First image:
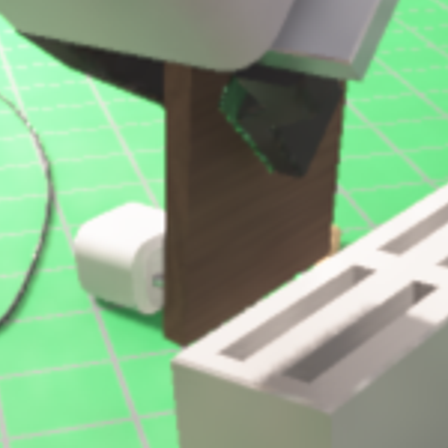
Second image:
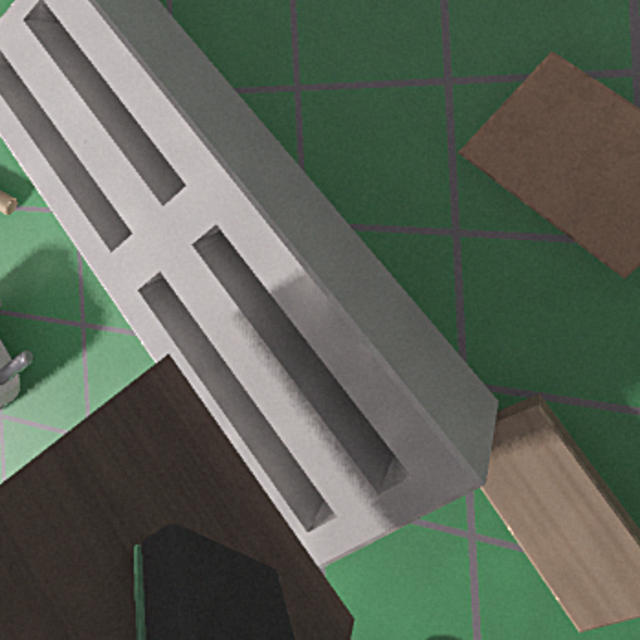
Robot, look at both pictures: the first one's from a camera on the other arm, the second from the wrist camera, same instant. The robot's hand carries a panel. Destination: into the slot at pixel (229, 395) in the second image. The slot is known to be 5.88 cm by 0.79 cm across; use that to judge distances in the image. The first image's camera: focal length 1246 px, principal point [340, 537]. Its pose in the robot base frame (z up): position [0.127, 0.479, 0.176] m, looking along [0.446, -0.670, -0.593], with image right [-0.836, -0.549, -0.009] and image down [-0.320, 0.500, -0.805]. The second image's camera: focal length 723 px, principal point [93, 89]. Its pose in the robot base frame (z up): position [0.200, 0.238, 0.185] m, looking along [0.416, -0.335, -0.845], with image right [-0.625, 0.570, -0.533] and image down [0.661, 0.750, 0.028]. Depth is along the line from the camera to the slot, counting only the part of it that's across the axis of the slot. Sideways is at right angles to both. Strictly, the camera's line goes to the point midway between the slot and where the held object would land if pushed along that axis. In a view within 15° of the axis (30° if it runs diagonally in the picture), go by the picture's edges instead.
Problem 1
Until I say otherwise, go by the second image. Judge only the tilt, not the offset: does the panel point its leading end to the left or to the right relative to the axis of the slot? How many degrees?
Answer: 2° left

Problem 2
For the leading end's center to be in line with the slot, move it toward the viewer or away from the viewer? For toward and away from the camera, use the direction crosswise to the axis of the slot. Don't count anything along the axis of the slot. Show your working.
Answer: The second image: leading end at [244, 484], slot at [229, 395]
The first image: leading end at [251, 295], slot at [302, 309]
Let g be the gap along the axis, d the offset away from the second image's camera, and s the offset to the right in the second image
s ≈ 13.0 mm
In the second image it looks 9.9 mm out along the axis: 0.53 g + 0.85 d - 0.06 s = 9.9
In the first image it looks 3.5 mm out along the axis: 0.9 g + 0.17 d - 0.4 s = 3.5
Solving: g = 8.3 mm, d = 7.4 mm
Answer: toward

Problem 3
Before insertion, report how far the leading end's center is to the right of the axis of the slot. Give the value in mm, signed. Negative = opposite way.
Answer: 13.0

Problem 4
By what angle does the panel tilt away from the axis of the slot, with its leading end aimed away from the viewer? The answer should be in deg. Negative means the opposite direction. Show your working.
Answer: If it were straight, the panel would be seen about 36° from end-on
It's seen about 29° from end-on
Its back end leans 36 - 29 = 7° toward the viewer, so its leading end points away from the viewer
Answer: 7

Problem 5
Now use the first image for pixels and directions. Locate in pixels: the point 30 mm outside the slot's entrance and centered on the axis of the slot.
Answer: [298, 190]

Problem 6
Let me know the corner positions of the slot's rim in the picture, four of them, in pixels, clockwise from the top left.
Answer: [215, 353], [353, 263], [379, 270], [242, 362]

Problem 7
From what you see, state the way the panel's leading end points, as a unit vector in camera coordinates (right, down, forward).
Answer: [-0.10, 0.75, 0.65]

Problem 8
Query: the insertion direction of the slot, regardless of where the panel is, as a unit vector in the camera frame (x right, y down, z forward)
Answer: [0.01, 0.80, 0.59]

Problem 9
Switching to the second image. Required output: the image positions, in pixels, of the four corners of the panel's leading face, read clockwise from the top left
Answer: [148, 368], [169, 352], [355, 618], [328, 632]

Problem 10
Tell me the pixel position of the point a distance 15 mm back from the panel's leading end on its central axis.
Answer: [223, 520]

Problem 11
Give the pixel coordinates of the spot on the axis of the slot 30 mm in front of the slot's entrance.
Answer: [167, 459]

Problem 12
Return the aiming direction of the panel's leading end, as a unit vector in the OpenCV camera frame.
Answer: [0.44, 0.05, 0.90]

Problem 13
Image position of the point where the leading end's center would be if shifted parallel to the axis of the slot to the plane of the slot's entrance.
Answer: [258, 465]

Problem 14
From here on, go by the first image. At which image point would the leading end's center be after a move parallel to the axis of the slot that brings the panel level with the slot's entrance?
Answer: [253, 327]
